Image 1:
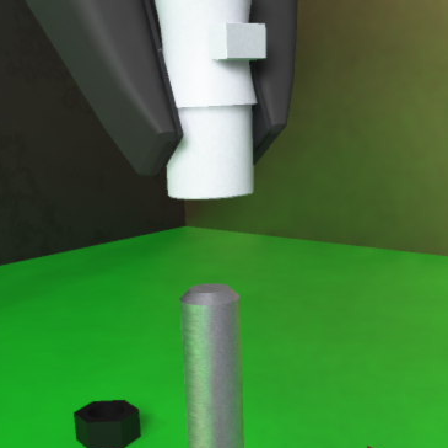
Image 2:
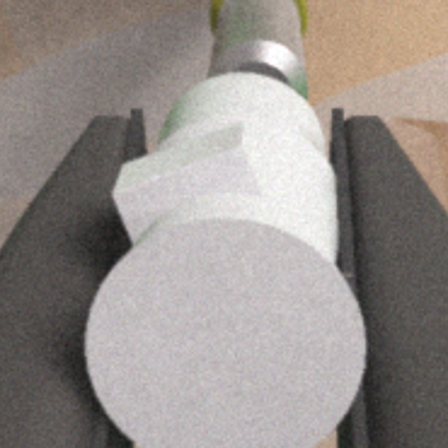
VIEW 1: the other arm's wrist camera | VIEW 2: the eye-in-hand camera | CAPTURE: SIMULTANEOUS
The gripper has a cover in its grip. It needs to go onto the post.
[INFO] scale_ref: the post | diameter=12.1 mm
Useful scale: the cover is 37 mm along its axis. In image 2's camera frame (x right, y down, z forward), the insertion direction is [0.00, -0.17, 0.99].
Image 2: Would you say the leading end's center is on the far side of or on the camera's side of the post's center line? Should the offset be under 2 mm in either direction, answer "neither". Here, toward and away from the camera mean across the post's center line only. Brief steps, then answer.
Image 2: leading end at [241, 151], post at [256, 94]
Image 1: leading end at [210, 194], post at [209, 288]
Let g be the gap along the axis, d the offset away from image 2's camera, and s the offset to the right in image 2
s ≈ -1.4 mm
In image 2 it looks 5.7 mm out along the axis: 0.29 g + 0.96 d + 0.02 s = 5.7
In image 1 it looks 18.0 mm out along the axis: 0.97 g + 0.22 d - 0.08 s = 18.0
Solving: g = 18.3 mm, d = 0.4 mm
Final answer: neither
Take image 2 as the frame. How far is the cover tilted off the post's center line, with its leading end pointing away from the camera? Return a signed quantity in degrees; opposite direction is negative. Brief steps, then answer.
If it were straight, the cover would be seen about 20° from end-on
It's seen about 21° from end-on
Its back end leans 21 - 20 = 1° away from the camera, so its leading end points towards the camera
Final answer: -1
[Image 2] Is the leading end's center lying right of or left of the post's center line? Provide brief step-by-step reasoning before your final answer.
Leading end at [241, 151], post at [256, 94]
Gap along the axis ≈ 18.3 mm
Pushed straight on, it lands at [244, 97]
Its miss has a component of 12.0 px left
Scale that way ≈ 8.64 px/mm
Offset = 12.0 / 8.64 = 1.4 mm
Final answer: Left
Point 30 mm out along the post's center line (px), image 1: [202, 132]
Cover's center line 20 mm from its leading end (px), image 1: [206, 84]
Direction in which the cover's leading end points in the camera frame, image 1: [0.05, 0.95, 0.31]
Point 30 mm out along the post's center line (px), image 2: [254, 192]
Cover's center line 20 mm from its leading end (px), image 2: [234, 238]
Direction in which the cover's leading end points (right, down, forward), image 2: [0.01, -0.18, 0.98]
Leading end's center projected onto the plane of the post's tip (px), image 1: [214, 286]
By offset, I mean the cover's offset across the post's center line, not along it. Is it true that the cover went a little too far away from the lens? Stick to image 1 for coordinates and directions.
Yes
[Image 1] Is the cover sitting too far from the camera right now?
Yes
